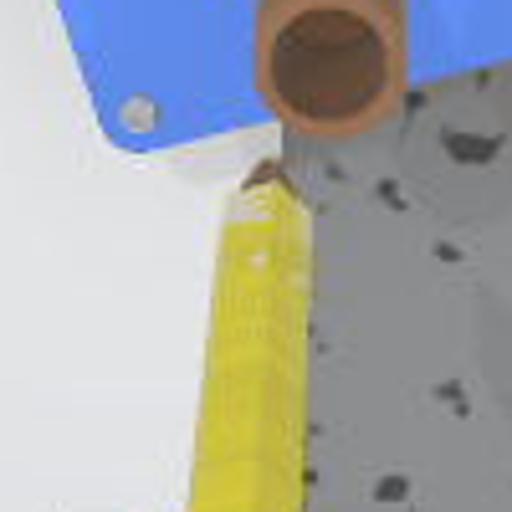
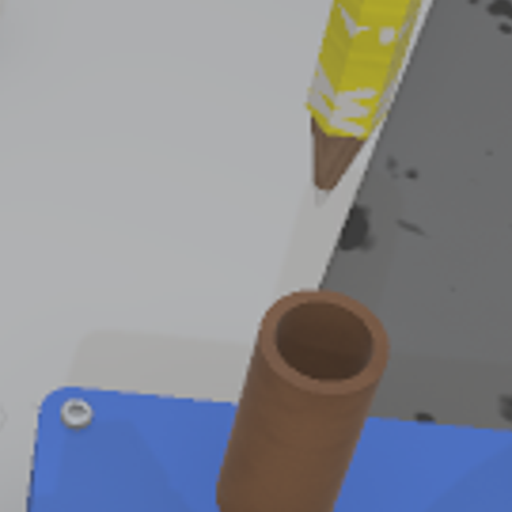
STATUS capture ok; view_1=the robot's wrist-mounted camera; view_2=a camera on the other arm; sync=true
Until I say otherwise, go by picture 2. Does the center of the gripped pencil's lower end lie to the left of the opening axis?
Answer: Yes
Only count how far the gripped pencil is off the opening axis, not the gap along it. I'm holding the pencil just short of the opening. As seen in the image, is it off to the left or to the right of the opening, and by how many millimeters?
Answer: To the left, 5.6 mm
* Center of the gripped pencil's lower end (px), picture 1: [270, 155]
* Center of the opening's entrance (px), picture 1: [328, 64]
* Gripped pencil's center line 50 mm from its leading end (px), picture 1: [251, 399]
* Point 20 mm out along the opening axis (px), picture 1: [326, 137]
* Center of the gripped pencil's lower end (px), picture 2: [318, 204]
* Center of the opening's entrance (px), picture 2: [324, 341]
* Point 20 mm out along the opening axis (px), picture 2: [355, 242]
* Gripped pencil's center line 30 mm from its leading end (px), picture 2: [371, 23]
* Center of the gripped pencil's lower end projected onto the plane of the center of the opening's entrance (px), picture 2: [282, 327]
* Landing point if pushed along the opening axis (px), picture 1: [277, 64]
